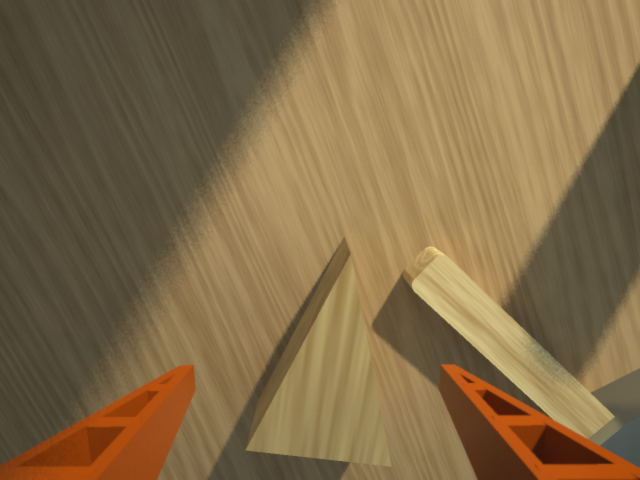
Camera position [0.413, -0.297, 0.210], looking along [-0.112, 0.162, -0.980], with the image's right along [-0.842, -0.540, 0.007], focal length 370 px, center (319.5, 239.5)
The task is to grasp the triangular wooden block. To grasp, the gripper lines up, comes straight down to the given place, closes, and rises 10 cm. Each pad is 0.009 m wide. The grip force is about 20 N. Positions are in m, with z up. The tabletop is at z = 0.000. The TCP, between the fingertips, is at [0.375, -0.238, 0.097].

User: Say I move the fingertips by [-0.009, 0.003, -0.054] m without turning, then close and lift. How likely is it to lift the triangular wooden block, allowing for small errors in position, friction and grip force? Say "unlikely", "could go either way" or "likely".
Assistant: could go either way

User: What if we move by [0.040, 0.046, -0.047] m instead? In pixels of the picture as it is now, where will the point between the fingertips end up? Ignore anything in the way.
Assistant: [192, 354]

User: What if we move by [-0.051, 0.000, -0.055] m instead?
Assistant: [403, 365]

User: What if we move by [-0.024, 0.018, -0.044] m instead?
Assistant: [340, 379]

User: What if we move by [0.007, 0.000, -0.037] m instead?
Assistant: [304, 321]
